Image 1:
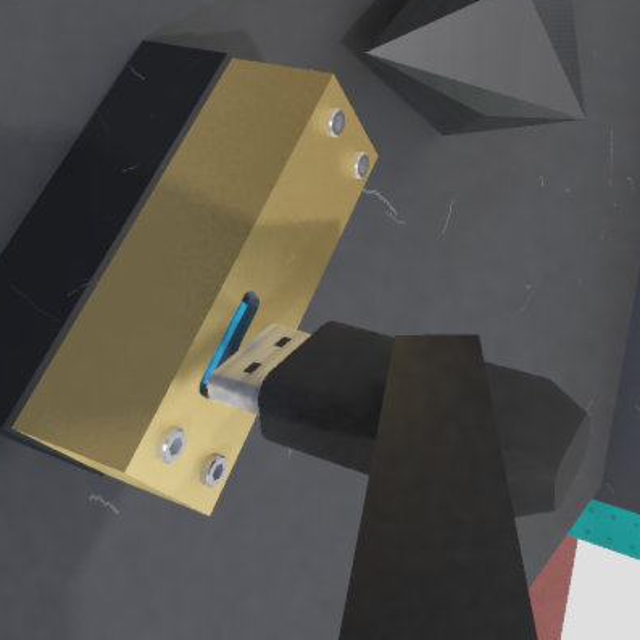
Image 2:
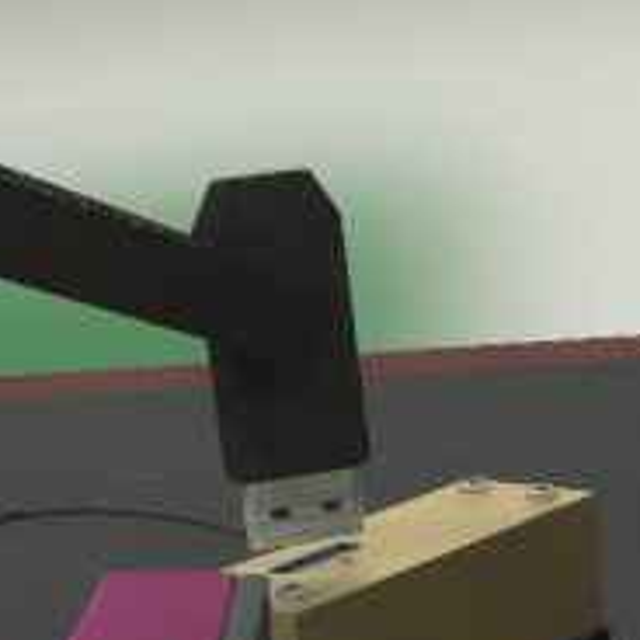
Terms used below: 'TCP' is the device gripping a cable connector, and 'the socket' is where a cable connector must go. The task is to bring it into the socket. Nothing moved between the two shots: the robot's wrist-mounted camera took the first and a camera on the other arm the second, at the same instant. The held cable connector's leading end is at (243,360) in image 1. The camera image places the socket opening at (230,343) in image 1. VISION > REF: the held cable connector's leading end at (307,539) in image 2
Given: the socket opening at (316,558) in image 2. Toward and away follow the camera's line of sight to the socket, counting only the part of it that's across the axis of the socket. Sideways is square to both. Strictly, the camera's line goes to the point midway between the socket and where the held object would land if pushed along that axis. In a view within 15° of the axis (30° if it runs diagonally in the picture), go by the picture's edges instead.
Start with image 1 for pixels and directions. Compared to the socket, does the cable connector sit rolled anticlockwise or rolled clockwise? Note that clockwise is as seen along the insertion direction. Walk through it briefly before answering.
Across its leading end, its midline runs from (241,346) to (244,373)
Matched to the socket, that would run from (236,354) to (250,365)
So it's rolled about 36° clockwise
=> clockwise
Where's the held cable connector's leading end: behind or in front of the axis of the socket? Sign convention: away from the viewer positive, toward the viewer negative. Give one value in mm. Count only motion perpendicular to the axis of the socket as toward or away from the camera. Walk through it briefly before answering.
Image 1: leading end at (243,360), socket at (230,343)
Image 2: leading end at (307,539), socket at (316,558)
Let g be the gap along the axis, d the offset away from image 1's camera, and s the offset downward in image 1
s ≈ 1.6 mm
In image 1 it looks 2.5 mm out along the axis: 0.84 g + 0.54 d = 2.5
In image 2 it looks -1.0 mm across the axis (right is positive): 0.86 d - 0.51 s = -1.0
Solving: g = 3.1 mm, d = -0.2 mm
=> -0.2
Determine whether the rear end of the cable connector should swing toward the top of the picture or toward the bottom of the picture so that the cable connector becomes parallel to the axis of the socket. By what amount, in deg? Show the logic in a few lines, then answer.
Leading end at (243,360)
30 mm back along its center line: (431,417)
If it were straight, that would be at (434,419)
The difference has a component of 1.6 px toward the top of the picture
At about 8.12 px/mm, that's 1.6 / 8.12 = 0.2 mm
Its rear end leans asin(0.2 / 30) = 0° that way
=> 0°
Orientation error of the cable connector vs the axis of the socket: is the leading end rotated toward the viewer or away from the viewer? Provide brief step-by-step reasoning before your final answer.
Leading end at (243,360)
30 mm back along its center line: (431,417)
If it were straight, that would be at (434,419)
The difference has a component of 2.9 px toward the viewer
At about 2.63 px/mm, that's 2.9 / 2.63 = 1.1 mm
Its rear end leans asin(1.1 / 30) = 2° that way, so its leading end points away from the viewer
=> away
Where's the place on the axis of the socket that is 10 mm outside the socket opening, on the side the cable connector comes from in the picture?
(288,361)
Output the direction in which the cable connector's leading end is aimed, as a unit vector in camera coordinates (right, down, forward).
[-0.90, -0.15, 0.42]
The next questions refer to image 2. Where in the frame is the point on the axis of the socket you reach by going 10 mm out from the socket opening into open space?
(309,486)
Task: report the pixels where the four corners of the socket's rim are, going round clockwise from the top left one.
(261,571), (342,541), (369,544), (289,575)
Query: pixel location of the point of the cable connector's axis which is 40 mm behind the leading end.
(268,242)
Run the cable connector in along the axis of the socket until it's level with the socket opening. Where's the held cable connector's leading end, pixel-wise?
(309,561)
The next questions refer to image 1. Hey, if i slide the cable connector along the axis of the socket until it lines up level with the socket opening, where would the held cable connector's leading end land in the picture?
(225,354)
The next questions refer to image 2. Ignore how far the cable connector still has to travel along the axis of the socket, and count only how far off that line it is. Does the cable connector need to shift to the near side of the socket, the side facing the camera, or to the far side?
far
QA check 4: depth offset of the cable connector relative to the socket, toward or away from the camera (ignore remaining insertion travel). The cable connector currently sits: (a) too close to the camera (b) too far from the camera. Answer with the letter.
a
